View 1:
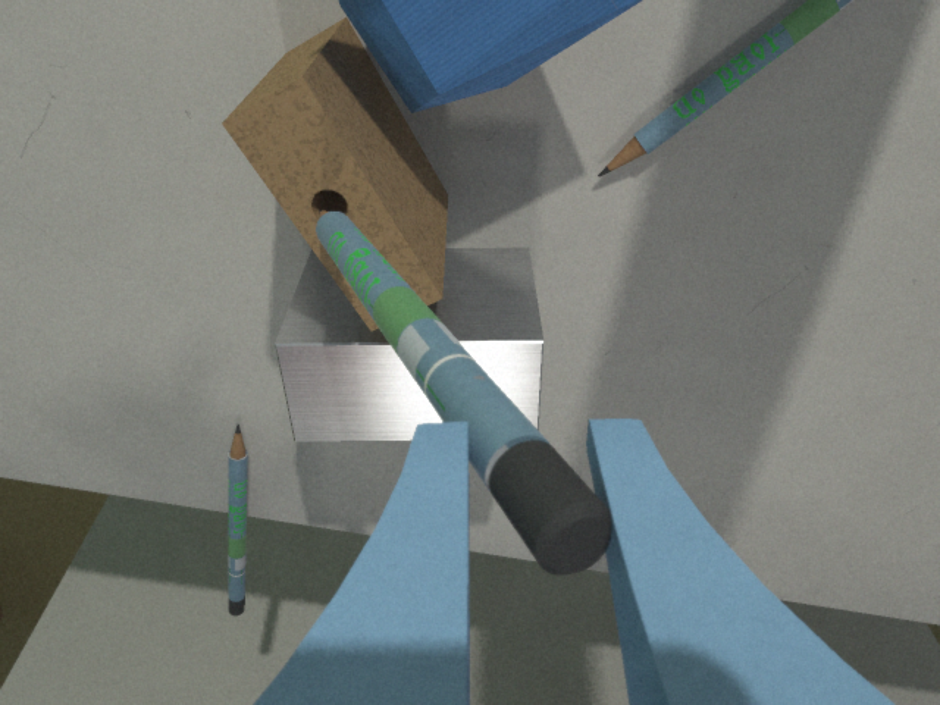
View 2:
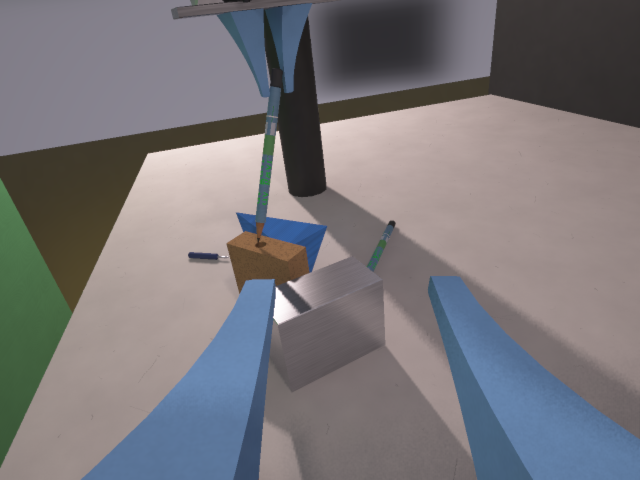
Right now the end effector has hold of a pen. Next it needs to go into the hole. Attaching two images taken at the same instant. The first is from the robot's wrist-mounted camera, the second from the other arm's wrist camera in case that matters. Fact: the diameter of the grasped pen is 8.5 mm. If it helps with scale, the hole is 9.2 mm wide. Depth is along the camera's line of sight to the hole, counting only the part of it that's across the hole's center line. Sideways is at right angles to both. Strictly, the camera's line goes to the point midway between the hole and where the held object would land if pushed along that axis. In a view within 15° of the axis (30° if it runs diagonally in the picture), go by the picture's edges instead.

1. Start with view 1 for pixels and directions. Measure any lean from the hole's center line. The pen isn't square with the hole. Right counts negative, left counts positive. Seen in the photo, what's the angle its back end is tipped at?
-15°
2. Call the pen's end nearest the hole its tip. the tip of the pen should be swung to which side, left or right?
right
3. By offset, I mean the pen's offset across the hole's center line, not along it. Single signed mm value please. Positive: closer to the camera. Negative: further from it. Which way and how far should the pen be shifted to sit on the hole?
0.9
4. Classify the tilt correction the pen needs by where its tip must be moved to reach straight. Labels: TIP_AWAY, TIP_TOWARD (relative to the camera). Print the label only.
TIP_TOWARD
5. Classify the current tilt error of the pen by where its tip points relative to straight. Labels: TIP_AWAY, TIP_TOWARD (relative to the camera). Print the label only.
TIP_AWAY
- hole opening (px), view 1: (329, 207)
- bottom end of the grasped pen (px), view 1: (320, 211)
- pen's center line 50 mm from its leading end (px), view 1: (367, 271)
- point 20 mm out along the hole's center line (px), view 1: (315, 242)
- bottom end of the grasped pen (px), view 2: (258, 242)
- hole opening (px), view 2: (260, 244)
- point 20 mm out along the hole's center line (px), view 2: (256, 223)
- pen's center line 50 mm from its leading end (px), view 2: (264, 181)
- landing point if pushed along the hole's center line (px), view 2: (258, 245)
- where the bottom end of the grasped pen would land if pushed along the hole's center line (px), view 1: (322, 207)
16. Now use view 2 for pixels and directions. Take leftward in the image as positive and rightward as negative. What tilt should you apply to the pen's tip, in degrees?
-18°
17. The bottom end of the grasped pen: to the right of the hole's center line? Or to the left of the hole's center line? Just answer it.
left
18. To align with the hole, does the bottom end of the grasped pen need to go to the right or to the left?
right
